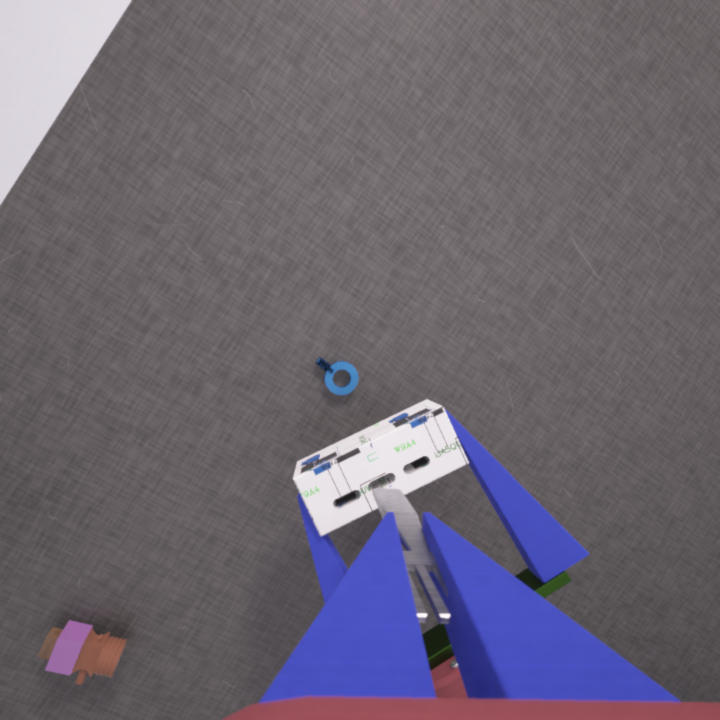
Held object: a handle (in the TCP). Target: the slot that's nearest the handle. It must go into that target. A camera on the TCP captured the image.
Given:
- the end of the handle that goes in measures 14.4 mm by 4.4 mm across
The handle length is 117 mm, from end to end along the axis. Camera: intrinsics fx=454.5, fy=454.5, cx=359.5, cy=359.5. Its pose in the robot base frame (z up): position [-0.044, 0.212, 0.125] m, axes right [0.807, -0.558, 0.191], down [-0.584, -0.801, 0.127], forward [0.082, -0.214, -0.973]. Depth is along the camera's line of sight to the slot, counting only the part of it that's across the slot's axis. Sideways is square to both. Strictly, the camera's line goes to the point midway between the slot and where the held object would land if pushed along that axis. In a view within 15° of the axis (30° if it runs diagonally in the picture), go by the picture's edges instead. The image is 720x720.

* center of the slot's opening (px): (382, 482)
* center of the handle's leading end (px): (386, 491)
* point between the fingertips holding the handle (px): (407, 531)
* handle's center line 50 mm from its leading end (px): (404, 524)
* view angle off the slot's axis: 17°
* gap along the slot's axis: 21.8 mm
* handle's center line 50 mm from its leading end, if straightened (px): (404, 531)
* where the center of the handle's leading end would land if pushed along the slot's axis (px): (380, 478)
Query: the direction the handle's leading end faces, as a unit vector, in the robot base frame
[0.00, -0.20, -0.98]
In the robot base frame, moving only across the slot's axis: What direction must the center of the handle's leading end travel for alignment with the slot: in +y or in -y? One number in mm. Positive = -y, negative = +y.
2.0
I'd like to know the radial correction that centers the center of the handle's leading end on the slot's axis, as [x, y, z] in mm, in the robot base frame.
[-0.4, -2.0, 0.3]
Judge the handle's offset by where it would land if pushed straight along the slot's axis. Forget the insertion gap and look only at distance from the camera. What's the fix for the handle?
Move it away from the camera.
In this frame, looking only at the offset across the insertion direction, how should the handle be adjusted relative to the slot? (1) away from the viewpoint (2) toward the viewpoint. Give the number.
1
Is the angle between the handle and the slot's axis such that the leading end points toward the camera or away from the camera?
away
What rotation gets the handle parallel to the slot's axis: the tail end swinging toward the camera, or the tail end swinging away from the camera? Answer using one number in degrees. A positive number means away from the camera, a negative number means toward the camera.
3
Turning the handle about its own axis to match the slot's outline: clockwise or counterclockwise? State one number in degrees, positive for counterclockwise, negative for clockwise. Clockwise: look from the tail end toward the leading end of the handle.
29
